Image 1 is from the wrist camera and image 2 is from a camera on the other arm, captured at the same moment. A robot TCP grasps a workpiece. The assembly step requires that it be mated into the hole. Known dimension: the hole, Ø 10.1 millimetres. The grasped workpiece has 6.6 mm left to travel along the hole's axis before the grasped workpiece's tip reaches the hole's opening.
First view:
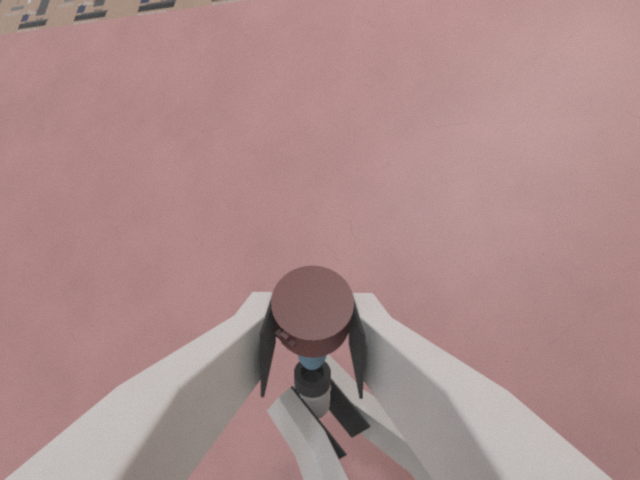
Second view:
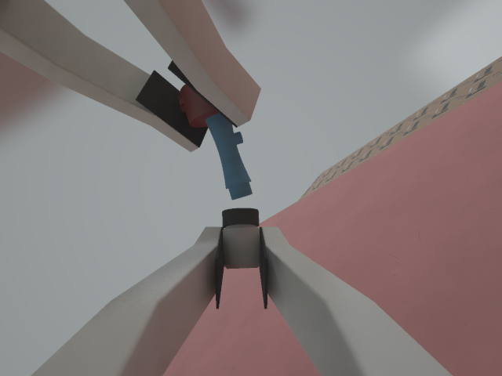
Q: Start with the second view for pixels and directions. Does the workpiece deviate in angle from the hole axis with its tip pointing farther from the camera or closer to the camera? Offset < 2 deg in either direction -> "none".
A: Farther
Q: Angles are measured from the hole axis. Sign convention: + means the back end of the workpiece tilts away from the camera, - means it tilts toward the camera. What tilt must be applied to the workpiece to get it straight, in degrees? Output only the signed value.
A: +14
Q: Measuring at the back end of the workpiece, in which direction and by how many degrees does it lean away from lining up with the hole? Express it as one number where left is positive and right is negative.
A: +15°
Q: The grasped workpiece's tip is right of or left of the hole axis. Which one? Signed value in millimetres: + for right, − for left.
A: 1.1
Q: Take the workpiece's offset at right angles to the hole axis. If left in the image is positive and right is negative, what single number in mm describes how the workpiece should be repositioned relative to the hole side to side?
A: +1.1 mm
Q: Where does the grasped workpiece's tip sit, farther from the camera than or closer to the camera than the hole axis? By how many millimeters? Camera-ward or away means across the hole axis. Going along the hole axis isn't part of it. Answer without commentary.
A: 1.3 mm farther
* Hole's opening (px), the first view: (312, 371)
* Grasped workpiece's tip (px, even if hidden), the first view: (312, 358)
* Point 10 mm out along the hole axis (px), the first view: (312, 356)
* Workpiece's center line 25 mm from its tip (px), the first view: (312, 334)
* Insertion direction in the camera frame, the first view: [0.00, 0.84, 0.55]
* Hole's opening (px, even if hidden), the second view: (240, 211)
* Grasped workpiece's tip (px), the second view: (242, 197)
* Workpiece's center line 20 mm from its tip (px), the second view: (229, 154)
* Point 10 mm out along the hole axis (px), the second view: (239, 189)
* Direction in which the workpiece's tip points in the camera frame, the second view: [0.29, 0.96, -0.02]
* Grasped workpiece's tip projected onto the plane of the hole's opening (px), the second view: (242, 211)
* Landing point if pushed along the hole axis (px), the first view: (311, 368)
